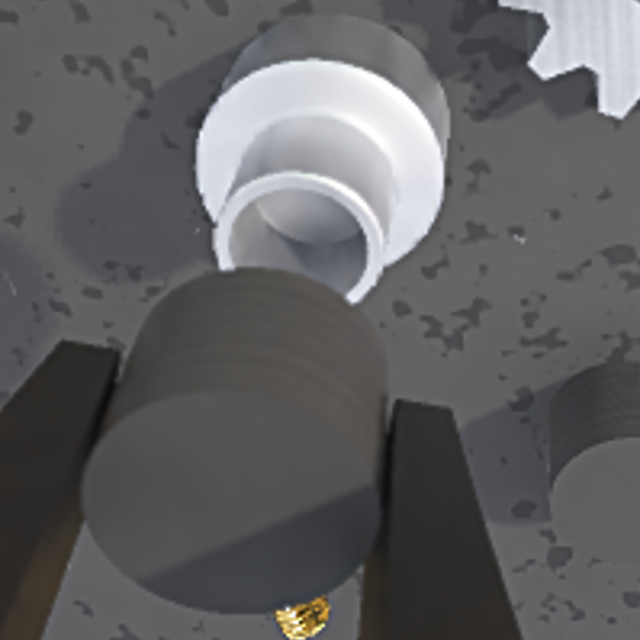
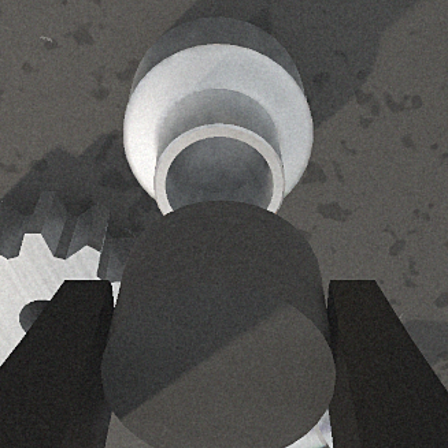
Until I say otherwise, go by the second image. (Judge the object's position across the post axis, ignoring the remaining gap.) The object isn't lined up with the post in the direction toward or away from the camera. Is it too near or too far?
Too far

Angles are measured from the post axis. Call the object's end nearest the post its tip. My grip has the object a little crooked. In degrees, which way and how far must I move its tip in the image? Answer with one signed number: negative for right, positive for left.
2°
